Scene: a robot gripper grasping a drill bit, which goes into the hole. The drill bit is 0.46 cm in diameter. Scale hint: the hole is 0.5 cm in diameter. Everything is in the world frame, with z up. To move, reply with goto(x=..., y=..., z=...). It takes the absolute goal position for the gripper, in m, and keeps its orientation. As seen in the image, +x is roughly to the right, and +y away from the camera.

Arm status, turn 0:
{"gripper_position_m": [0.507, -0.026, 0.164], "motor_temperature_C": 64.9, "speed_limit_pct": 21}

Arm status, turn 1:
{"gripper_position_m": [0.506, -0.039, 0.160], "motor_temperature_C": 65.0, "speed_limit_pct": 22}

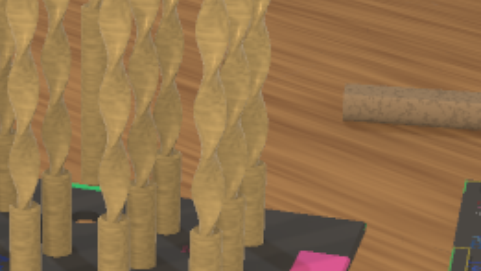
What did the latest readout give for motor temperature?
65.0 C
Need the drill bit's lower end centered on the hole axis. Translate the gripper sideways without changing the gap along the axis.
goto(x=0.504, y=-0.037, z=0.160)
